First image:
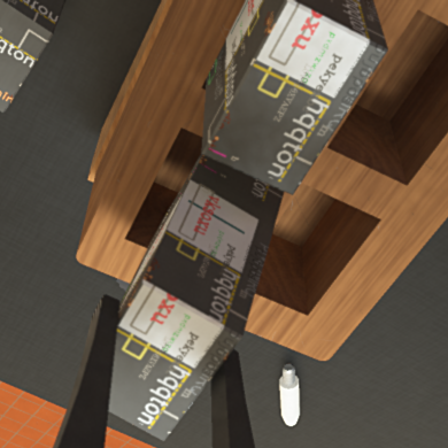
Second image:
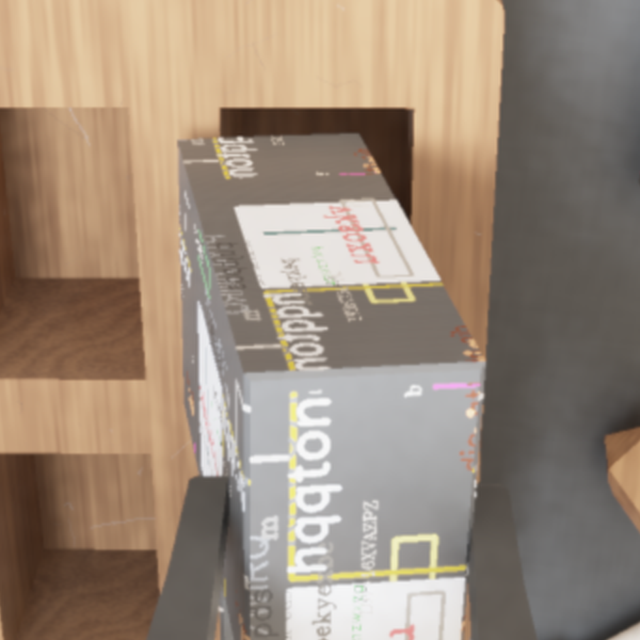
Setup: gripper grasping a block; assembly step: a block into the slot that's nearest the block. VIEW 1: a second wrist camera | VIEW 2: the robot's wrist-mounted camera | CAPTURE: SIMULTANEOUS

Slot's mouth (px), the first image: (192, 204)
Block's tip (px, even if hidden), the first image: (216, 212)
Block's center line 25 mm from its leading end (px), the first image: (196, 260)
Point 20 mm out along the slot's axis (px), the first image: (188, 246)
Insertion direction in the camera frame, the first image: [0.08, -0.71, 0.70]
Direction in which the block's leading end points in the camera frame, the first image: [0.25, -0.64, 0.73]
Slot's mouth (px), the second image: (317, 251)
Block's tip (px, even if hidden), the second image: (267, 271)
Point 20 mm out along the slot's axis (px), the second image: (311, 313)
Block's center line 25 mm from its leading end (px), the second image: (295, 351)
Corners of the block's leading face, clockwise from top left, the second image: (181, 142), (353, 136), (345, 389), (187, 397)
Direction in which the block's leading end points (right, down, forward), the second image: [-0.14, -0.56, 0.82]
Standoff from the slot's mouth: 2.3 mm
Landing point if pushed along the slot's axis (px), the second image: (268, 264)
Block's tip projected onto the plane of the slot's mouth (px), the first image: (216, 207)

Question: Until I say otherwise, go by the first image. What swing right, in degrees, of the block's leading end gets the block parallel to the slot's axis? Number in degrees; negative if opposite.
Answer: -10

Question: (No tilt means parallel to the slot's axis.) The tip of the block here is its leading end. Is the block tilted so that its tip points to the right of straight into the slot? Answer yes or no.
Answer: yes

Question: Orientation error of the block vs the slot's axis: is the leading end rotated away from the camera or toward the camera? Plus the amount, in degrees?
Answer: 4° away

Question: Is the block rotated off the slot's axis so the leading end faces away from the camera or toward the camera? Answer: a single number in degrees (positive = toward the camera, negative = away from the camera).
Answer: -4

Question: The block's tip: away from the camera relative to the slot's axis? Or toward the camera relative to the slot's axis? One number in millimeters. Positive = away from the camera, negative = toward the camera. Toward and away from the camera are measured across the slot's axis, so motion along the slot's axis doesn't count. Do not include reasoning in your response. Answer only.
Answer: 0.8

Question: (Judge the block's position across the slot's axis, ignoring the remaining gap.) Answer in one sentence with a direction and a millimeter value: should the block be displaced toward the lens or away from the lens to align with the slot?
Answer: It should be displaced 0.8 mm toward the lens.

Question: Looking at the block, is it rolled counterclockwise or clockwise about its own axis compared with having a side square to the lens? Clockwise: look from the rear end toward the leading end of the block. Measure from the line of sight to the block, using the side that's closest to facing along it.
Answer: Clockwise
